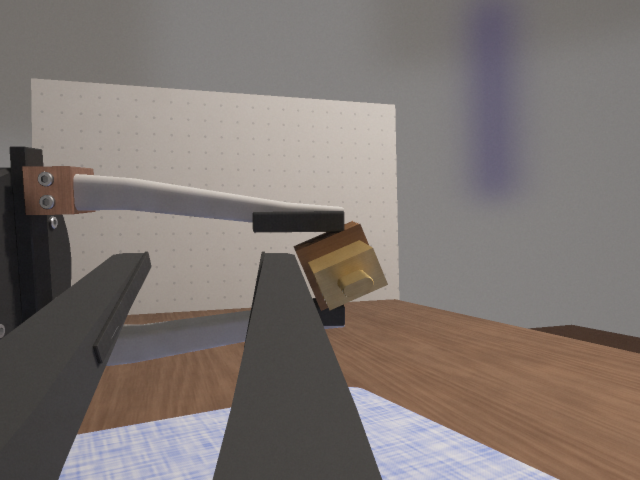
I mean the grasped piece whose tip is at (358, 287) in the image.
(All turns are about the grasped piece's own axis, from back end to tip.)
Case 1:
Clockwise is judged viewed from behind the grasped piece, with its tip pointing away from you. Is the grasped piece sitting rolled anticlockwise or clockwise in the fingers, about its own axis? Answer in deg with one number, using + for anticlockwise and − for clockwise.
-22
